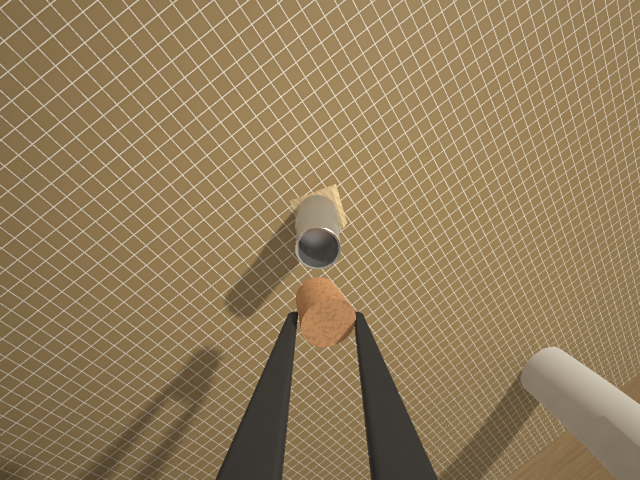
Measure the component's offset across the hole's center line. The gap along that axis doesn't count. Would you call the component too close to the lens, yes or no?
No

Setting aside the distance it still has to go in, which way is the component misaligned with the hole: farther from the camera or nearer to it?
Farther

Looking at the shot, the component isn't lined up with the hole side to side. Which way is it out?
Left

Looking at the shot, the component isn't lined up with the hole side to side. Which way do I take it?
Right

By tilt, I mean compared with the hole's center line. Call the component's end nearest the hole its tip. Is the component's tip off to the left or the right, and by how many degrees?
The left, 13°

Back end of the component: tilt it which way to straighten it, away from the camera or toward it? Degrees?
Away from the camera, 2°

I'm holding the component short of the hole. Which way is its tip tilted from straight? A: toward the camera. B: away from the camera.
B
